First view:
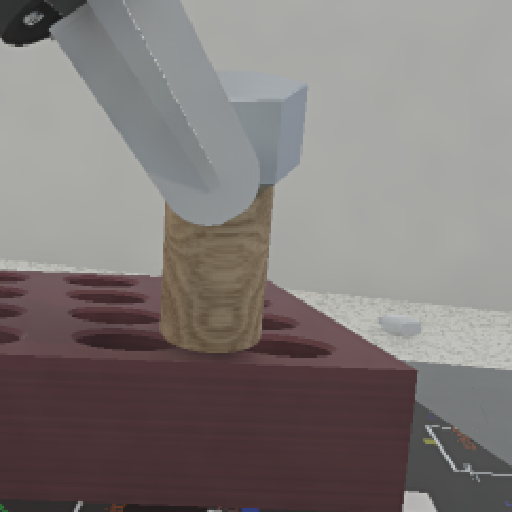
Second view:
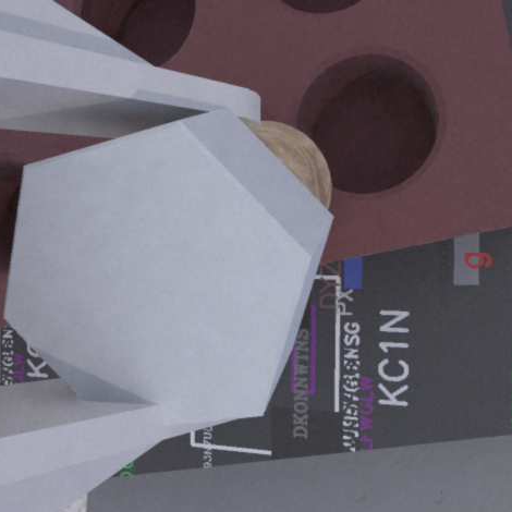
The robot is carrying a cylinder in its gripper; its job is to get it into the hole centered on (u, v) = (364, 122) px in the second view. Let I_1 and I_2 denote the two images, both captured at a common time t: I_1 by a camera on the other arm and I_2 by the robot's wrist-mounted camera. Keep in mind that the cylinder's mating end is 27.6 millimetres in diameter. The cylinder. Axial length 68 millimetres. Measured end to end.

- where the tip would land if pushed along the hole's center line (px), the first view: [209, 348]
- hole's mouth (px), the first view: [280, 345]
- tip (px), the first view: [210, 330]
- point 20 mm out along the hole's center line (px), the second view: [355, 103]
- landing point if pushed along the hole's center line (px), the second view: [269, 190]
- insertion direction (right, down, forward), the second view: [0.32, -0.02, 0.95]
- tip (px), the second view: [264, 188]

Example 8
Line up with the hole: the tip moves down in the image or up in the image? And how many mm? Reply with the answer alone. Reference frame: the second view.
up, 13.2 mm

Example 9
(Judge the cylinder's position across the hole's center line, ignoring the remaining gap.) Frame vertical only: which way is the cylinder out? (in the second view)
Toward the bottom
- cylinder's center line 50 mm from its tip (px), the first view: [221, 153]
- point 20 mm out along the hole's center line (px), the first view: [285, 275]

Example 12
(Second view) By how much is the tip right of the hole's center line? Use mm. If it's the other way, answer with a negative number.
-19.7

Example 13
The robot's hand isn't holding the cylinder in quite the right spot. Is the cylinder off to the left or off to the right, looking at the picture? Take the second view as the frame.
It's off to the left.

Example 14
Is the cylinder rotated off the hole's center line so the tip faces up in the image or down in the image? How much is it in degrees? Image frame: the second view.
up, 15°

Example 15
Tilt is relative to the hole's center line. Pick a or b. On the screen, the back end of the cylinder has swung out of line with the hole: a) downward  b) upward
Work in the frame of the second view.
a

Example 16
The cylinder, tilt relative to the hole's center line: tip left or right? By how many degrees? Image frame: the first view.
0°
